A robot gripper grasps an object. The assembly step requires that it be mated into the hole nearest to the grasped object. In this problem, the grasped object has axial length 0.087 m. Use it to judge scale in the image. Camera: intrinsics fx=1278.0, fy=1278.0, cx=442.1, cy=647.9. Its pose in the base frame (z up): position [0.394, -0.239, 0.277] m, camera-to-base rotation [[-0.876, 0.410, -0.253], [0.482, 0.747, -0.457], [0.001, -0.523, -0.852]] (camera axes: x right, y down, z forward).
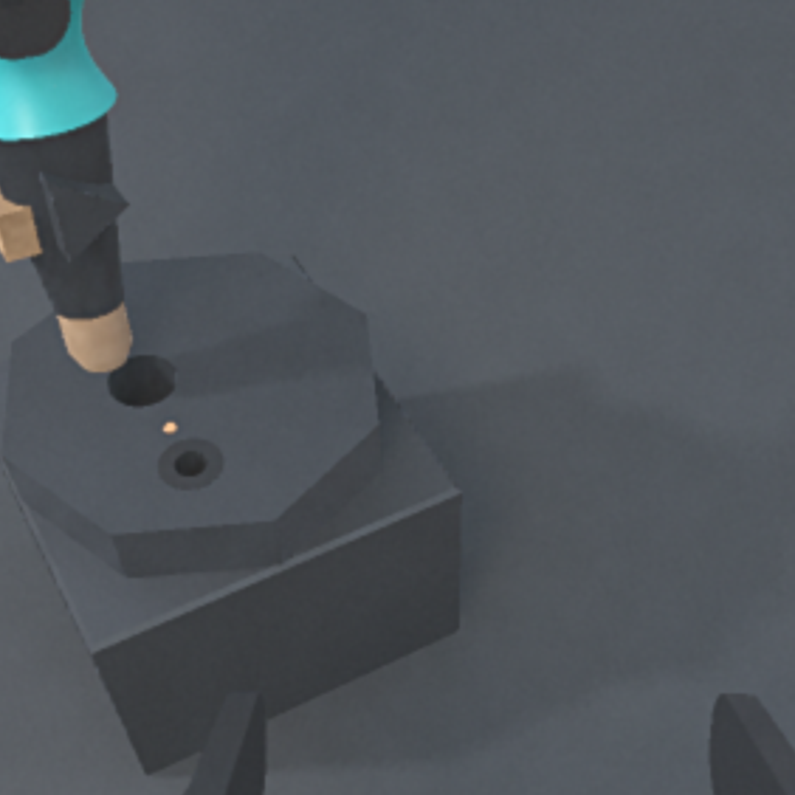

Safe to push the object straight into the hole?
No. Tilt the object's tail end 13° towards the camera, pivoting on its tip. Shift the object 5.5 mm right. Then push it straight in.
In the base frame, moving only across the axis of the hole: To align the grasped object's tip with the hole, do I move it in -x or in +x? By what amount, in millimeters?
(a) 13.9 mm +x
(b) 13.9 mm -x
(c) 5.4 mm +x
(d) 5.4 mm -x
d
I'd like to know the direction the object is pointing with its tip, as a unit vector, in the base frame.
[0.07, 0.22, -0.97]
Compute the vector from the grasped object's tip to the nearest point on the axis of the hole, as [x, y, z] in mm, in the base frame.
[-5.4, 1.1, 0.0]
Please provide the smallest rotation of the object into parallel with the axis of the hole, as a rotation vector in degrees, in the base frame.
[-12, 4, 0]
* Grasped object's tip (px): (104, 359)
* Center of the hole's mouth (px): (142, 380)
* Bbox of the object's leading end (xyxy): [81, 347, 126, 372]
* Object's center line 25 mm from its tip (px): (69, 230)
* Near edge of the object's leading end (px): (107, 371)
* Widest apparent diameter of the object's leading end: 45 px
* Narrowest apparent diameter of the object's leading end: 24 px
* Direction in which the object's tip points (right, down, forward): [0.04, 0.70, 0.71]
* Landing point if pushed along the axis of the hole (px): (112, 387)
